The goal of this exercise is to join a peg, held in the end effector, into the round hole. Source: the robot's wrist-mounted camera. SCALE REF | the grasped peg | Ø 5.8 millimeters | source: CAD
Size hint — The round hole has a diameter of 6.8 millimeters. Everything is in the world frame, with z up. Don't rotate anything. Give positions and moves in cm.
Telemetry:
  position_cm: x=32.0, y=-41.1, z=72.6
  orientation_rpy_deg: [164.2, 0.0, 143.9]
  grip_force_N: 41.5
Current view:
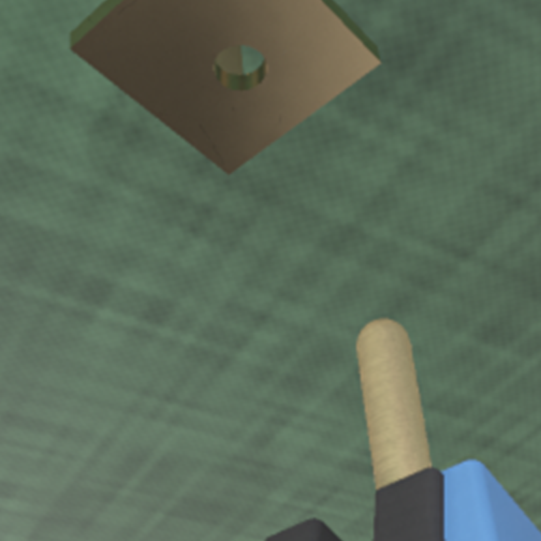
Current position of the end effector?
x=32.0, y=-41.1, z=72.6
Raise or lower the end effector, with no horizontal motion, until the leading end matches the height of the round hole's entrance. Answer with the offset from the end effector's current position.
x=0.0, y=0.0, z=-4.2
